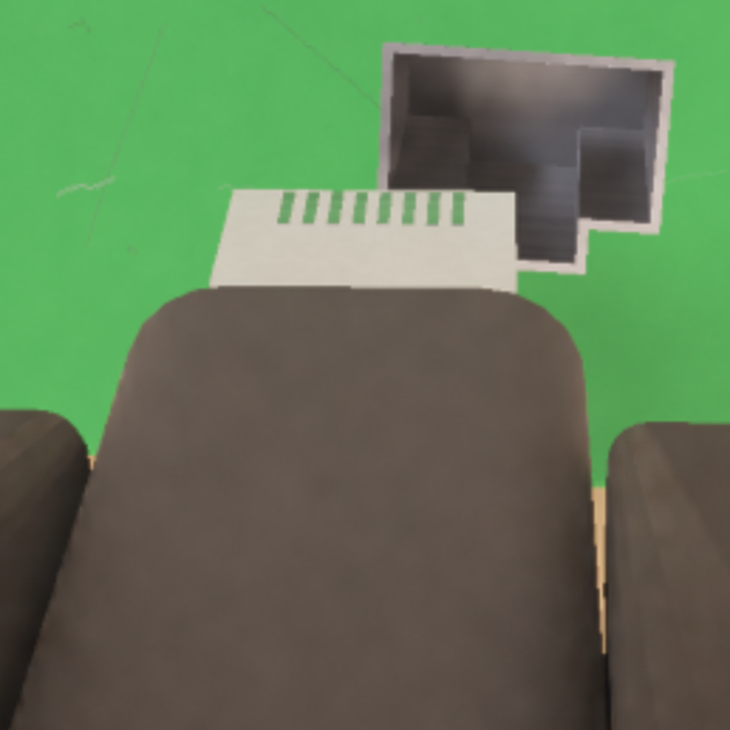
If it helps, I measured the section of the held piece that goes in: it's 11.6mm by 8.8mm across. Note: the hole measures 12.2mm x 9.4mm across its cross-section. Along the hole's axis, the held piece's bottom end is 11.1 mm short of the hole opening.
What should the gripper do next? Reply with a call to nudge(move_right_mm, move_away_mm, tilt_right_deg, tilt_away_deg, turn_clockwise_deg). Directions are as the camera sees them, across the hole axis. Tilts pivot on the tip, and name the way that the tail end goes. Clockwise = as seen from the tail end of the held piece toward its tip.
nudge(5.5, -3.0, -2, -3, 3)
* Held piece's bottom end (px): (376, 262)
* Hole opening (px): (523, 139)
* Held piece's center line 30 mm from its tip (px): (333, 636)
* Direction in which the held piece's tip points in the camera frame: [-0.01, -0.50, 0.86]
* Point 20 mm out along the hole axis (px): (511, 290)
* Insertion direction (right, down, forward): [0.02, -0.45, 0.89]
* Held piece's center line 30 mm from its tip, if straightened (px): (303, 585)
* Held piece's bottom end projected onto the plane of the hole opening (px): (394, 181)
